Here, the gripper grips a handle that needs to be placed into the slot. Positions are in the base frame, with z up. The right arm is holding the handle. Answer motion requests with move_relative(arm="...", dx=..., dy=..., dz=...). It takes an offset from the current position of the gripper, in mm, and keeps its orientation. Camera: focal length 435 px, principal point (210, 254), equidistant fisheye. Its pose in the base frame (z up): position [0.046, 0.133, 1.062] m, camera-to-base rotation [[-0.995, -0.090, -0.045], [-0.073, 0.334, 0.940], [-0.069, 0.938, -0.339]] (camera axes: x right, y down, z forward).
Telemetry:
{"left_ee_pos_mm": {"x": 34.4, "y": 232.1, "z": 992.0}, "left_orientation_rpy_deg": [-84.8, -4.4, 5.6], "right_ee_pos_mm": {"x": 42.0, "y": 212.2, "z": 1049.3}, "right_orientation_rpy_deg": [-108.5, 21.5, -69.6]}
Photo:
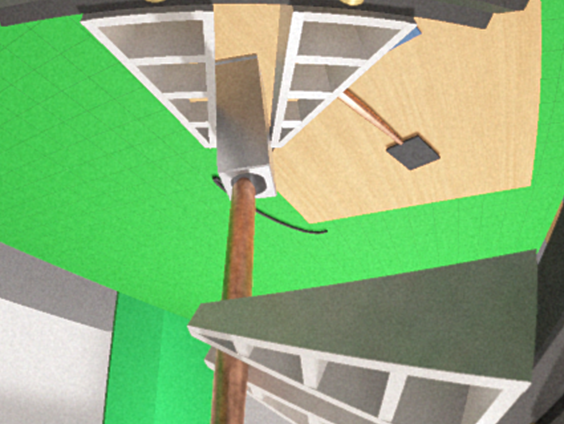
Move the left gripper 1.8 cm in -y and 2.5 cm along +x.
move_relative(arm="left", dx=25.0, dy=-18.0, dz=0.0)
